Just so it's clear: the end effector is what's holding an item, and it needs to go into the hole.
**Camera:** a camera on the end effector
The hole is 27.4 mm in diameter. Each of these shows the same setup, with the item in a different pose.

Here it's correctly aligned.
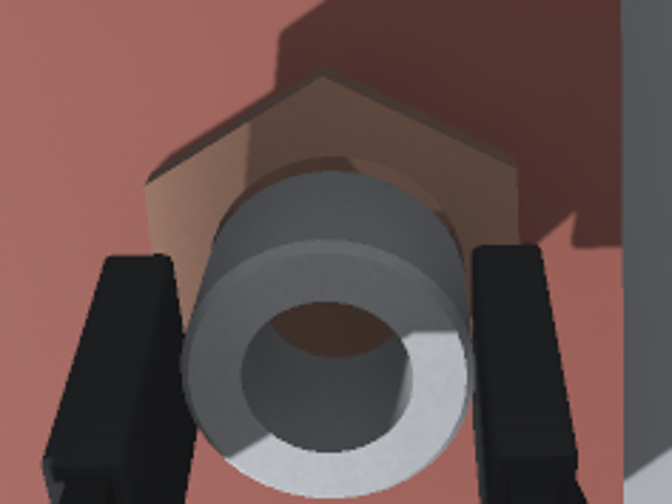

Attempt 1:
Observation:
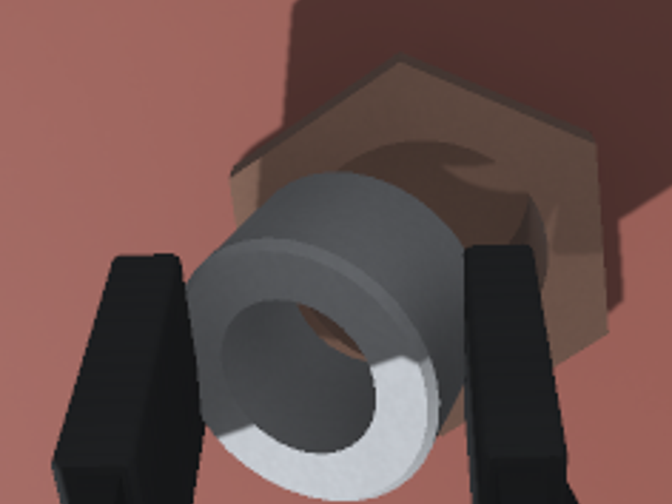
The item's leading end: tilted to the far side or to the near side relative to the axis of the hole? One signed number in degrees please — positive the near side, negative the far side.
1

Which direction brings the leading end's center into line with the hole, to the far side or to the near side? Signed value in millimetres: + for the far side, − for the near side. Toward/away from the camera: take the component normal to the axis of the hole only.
-0.7

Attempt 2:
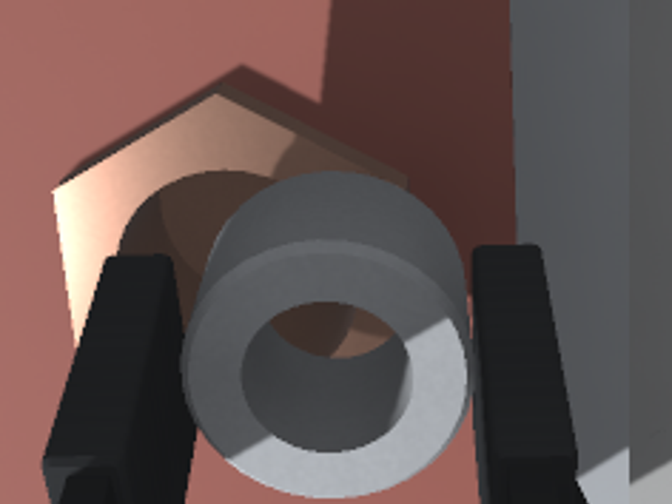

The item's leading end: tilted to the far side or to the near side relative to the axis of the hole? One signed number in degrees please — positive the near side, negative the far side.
-3

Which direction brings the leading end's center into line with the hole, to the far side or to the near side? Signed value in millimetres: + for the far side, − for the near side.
6.8

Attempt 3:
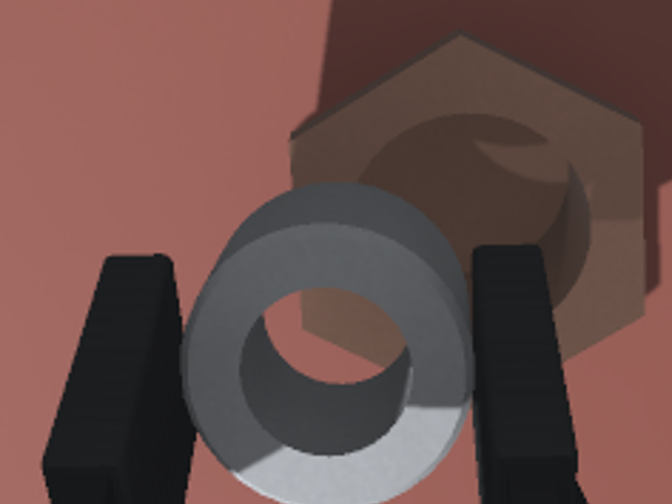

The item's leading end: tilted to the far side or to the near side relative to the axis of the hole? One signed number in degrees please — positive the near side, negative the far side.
-7

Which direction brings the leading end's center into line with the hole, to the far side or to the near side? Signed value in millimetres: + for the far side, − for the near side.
-4.0

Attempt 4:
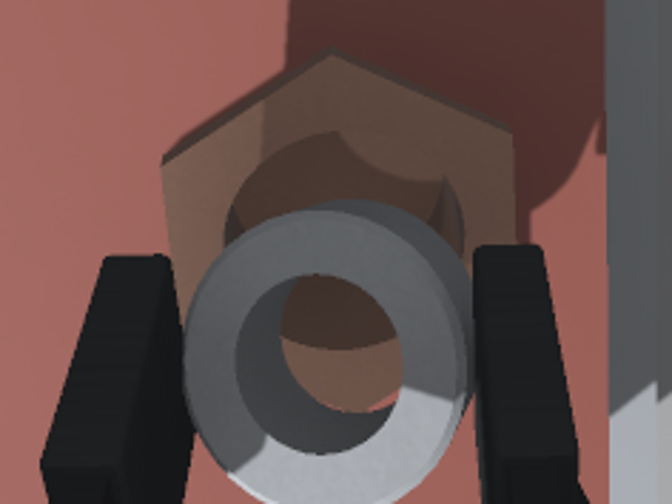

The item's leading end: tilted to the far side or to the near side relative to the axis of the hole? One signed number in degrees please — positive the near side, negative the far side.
-24

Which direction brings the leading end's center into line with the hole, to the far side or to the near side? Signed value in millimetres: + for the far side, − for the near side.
-3.7

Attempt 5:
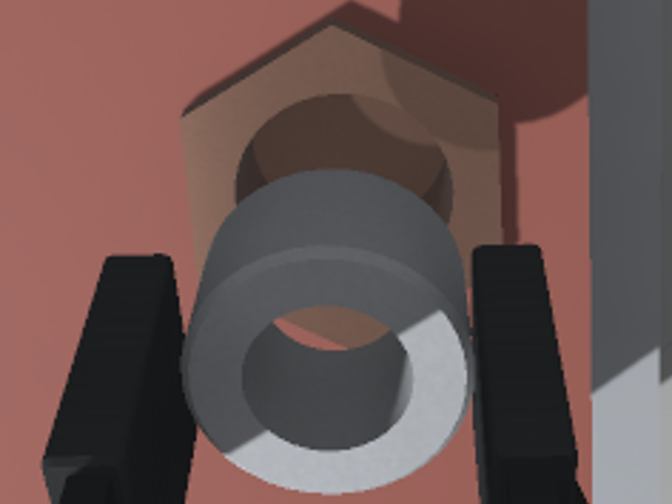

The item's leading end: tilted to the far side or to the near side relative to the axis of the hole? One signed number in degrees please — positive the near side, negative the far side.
2

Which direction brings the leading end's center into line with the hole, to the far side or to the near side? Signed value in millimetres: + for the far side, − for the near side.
2.3
